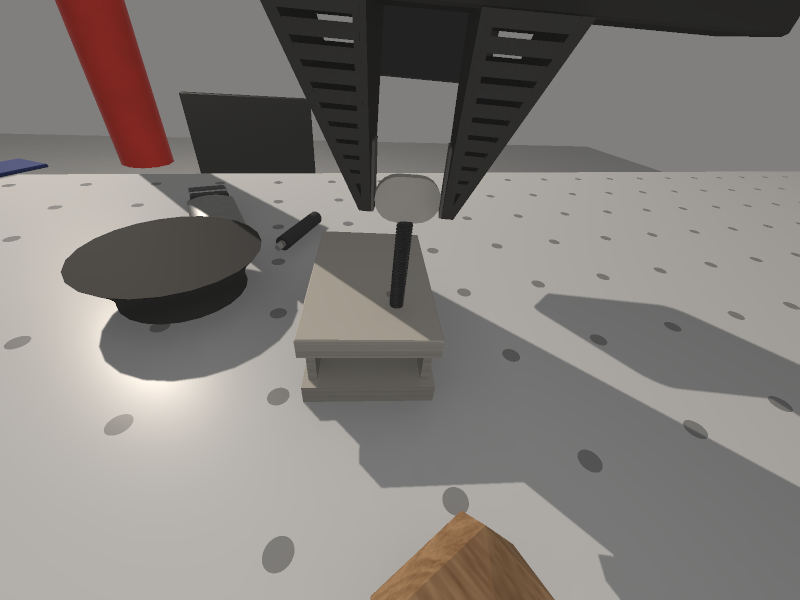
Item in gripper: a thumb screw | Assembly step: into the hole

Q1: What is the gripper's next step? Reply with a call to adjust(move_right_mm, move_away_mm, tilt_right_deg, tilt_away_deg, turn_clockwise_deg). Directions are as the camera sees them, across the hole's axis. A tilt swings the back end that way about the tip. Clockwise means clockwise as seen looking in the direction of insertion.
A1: adjust(-1.1, 8.0, -1, 2, 0)
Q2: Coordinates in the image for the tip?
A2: [396, 304]
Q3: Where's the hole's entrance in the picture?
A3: [393, 293]
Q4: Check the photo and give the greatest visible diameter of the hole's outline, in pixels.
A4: 15 px
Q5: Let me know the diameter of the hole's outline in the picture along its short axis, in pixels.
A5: 9 px
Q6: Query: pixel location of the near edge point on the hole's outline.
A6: [393, 298]
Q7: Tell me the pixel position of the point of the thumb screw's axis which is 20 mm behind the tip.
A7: [401, 254]
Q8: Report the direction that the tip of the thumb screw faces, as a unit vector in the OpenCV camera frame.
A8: [-0.09, 0.78, 0.62]
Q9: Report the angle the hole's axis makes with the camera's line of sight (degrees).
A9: 55 degrees
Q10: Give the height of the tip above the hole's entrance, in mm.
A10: 1.1 mm
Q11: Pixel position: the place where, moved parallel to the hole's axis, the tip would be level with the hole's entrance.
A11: [396, 307]
